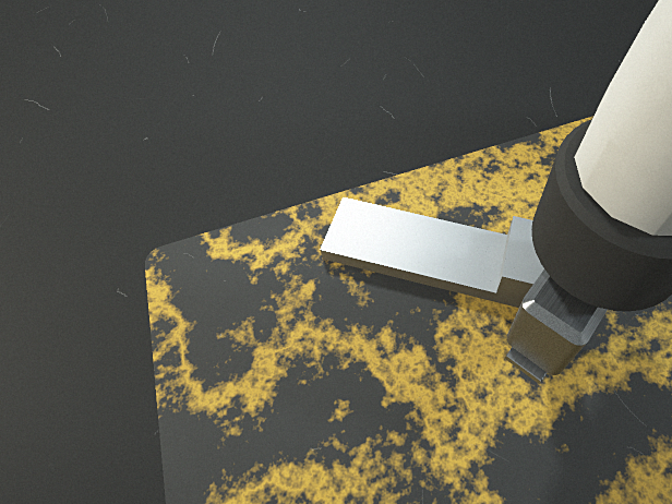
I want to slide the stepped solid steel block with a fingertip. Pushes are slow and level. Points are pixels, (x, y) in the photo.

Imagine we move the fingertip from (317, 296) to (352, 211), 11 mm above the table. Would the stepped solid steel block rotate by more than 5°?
Yes.

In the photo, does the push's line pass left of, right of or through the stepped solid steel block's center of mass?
Left of it

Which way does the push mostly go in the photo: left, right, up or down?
up
